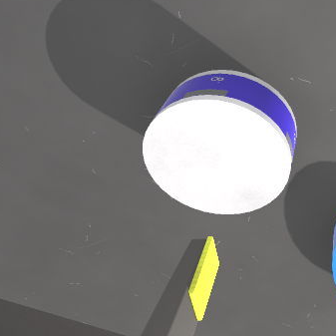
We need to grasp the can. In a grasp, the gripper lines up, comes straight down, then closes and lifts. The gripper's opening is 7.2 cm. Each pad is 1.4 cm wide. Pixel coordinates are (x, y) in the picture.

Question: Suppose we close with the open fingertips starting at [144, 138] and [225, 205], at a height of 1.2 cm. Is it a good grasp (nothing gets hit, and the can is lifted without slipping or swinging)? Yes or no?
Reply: No
